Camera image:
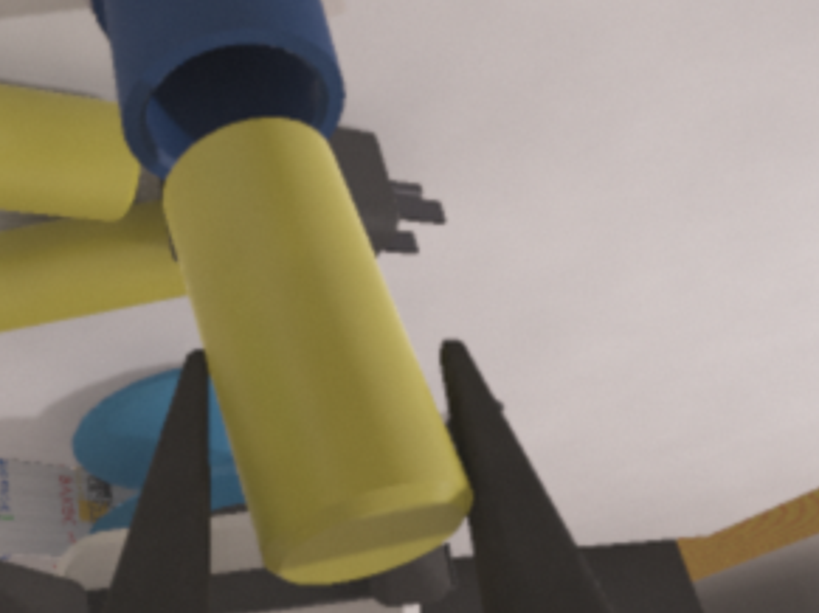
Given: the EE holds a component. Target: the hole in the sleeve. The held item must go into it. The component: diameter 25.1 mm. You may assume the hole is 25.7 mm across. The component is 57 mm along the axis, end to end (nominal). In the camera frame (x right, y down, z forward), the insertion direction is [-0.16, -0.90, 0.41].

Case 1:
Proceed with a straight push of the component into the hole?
No. Swing the component's rear end 6° to the left and 4° away from the viewer, pivoting on its tip. Move the component 1 mm toward the viewer. Then slide it straight in.
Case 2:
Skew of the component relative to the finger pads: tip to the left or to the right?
left
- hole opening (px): (234, 117)
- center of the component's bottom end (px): (246, 178)
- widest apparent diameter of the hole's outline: 175 px
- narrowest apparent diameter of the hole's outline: 120 px
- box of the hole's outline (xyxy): [147, 50, 320, 174]
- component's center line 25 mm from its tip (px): (294, 317)
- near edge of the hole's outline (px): (221, 53)
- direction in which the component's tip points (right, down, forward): [-0.25, -0.84, 0.47]
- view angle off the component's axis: 49°
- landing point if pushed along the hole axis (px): (234, 124)
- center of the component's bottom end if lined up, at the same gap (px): (246, 172)
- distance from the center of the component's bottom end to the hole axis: 1 mm
